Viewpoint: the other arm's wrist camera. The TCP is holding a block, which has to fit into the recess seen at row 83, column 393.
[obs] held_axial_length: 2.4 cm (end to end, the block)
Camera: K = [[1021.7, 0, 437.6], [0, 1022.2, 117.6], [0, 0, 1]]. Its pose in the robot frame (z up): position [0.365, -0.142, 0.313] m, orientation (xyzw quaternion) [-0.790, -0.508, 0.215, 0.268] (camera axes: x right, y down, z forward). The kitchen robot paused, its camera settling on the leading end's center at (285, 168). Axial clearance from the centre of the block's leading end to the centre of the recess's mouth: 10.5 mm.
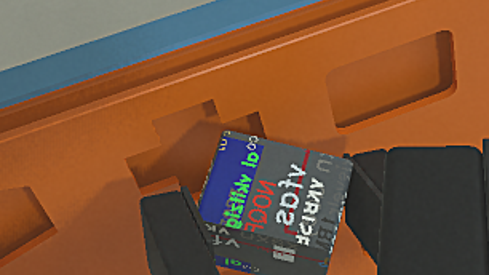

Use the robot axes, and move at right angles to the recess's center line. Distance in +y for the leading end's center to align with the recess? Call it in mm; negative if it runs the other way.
+34
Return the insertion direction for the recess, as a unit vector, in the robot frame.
[-1.00, 0.00, 0.00]
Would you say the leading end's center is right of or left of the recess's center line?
Left
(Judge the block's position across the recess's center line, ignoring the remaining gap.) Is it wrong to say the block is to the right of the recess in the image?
Yes
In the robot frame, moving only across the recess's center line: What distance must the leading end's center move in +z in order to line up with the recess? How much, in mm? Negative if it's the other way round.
+4
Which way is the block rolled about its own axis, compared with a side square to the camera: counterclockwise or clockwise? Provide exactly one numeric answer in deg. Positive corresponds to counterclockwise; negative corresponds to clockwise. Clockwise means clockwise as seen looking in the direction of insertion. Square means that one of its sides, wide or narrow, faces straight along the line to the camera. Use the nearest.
+5
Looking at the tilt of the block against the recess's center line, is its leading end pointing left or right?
Right
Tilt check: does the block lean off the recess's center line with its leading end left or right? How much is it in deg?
34° right
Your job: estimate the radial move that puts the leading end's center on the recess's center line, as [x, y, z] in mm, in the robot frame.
[0.0, 33.7, 4.1]
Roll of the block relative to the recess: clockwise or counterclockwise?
Clockwise
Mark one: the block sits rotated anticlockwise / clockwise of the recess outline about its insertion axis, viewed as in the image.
clockwise
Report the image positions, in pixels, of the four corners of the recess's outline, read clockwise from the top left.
(323, 72), (452, 26), (457, 93), (338, 137)
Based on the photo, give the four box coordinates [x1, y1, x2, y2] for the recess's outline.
[323, 26, 457, 137]
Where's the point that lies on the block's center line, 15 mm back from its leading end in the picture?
(270, 220)
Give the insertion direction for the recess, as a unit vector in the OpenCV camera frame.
[-0.39, -0.69, 0.61]
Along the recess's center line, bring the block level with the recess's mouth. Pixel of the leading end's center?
(273, 138)
